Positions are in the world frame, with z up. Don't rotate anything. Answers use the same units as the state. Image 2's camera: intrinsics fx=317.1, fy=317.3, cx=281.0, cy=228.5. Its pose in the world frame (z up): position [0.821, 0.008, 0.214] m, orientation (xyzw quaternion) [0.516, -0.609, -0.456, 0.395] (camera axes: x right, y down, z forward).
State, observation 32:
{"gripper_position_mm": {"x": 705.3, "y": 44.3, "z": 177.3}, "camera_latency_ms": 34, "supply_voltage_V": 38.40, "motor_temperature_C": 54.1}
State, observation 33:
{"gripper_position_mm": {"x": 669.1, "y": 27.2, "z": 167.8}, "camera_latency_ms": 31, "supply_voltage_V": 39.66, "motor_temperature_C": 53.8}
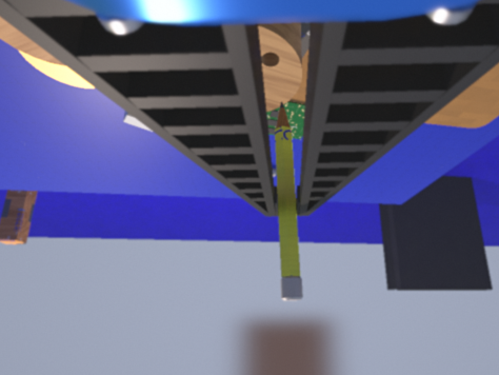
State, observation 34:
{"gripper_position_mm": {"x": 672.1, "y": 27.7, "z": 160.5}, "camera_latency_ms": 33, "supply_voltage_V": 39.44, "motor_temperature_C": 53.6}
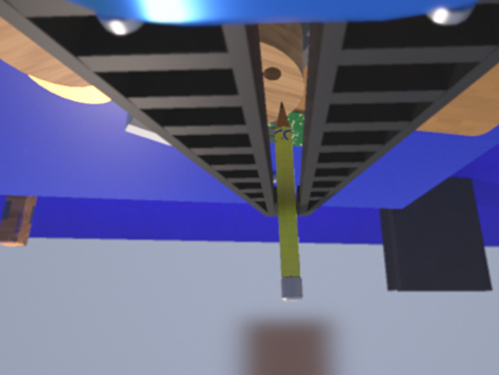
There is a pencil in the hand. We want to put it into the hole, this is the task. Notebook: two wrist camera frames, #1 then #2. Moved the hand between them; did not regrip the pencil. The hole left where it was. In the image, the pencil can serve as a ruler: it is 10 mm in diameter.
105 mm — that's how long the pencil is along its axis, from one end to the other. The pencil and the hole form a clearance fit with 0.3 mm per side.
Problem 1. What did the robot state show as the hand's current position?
{"x": 672.1, "y": 27.7, "z": 160.5}

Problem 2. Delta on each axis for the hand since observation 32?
{"x": -33.2, "y": -16.6, "z": -16.8}
